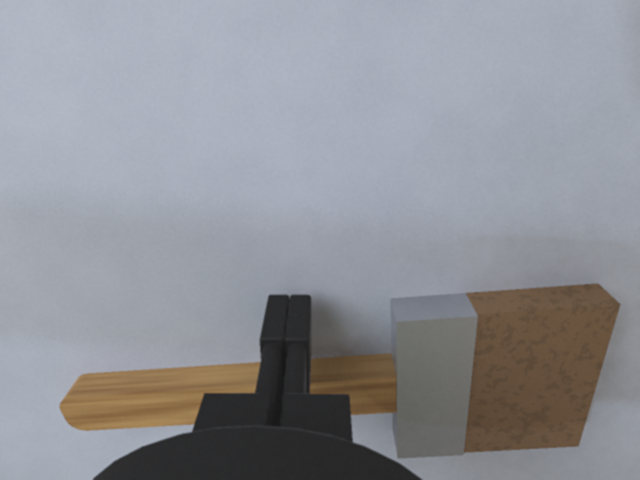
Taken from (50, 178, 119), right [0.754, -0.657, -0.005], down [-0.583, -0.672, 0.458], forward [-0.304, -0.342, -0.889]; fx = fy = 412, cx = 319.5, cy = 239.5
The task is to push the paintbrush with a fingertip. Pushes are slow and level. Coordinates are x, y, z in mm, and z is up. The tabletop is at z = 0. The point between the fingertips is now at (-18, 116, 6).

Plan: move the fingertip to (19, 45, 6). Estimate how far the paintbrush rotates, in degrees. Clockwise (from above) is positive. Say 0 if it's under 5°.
10
